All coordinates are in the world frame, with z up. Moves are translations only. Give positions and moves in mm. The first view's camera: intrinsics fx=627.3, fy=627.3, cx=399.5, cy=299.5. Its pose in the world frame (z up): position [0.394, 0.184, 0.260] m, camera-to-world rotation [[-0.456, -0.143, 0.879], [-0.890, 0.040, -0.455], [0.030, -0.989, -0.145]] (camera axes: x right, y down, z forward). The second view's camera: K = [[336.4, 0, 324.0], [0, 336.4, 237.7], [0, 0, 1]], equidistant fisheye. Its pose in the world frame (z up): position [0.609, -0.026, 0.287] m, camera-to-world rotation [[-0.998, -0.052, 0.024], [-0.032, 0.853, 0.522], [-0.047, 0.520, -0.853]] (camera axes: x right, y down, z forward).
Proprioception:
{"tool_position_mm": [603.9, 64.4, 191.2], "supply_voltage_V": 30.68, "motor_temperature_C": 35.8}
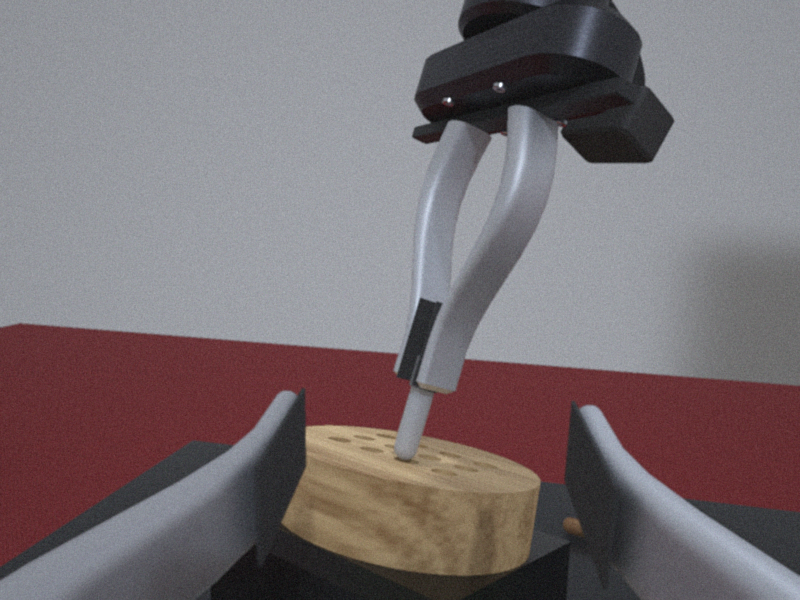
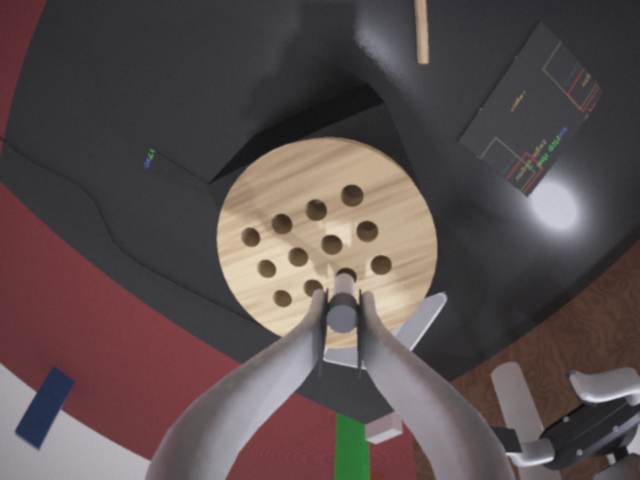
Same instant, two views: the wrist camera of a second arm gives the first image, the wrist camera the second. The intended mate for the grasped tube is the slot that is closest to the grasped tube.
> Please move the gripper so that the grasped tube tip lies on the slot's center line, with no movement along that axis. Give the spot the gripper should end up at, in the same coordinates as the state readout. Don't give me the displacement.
[603.1, 63.0, 191.0]
